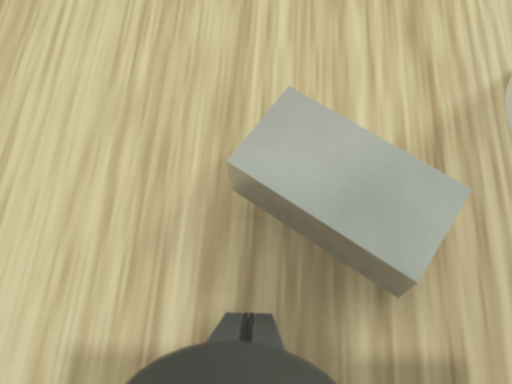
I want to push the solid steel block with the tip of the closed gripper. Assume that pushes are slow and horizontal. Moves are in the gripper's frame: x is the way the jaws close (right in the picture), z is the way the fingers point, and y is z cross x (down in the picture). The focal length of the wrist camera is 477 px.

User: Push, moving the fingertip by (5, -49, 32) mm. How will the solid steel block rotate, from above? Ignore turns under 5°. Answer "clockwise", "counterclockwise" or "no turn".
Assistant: clockwise
